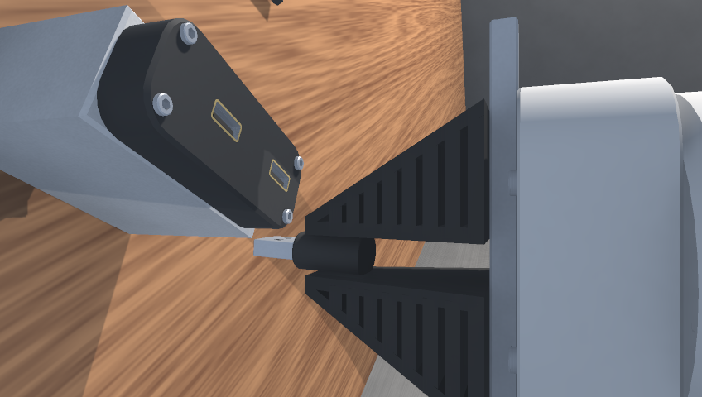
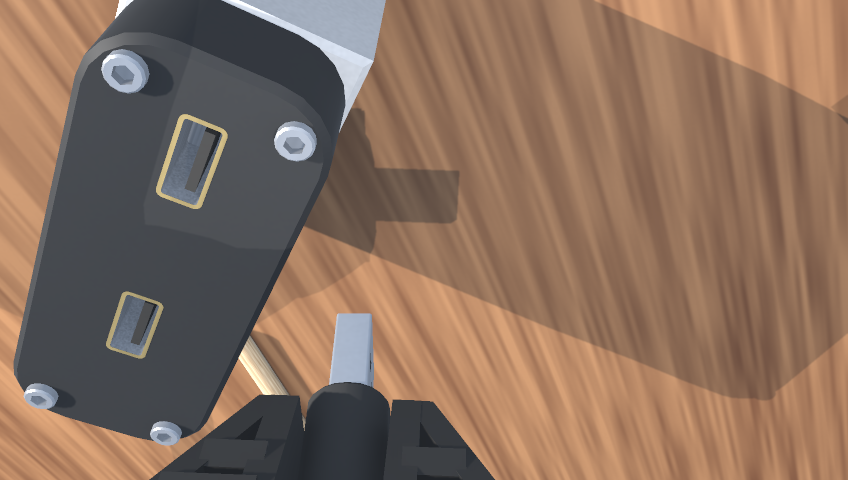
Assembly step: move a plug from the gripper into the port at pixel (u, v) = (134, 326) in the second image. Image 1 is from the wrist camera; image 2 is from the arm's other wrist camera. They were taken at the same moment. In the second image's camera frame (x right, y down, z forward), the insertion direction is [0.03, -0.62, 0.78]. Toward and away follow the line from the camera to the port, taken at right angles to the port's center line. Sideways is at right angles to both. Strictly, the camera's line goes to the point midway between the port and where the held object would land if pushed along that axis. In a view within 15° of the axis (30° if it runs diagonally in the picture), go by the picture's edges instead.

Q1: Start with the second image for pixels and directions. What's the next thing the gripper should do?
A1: Swing the plug's back end 3 degrees to the left, pivoting on its leading end. Twist it 25 degrees clockwise, as seen from its back end. Move the plug 3.0 cm to the left and 1.7 cm further from the camera. Then guide it straight in.
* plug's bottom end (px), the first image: (264, 245)
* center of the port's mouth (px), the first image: (227, 121)
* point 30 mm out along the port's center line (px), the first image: (329, 114)
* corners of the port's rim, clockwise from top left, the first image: (216, 100), (240, 126), (236, 140), (212, 116)
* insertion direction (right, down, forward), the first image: [-0.94, 0.00, 0.35]
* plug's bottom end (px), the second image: (356, 343)
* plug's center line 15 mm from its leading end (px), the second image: (348, 438)
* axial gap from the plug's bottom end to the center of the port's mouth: 0.8 cm
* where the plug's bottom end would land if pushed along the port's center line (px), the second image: (362, 302)
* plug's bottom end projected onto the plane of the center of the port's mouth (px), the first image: (240, 244)
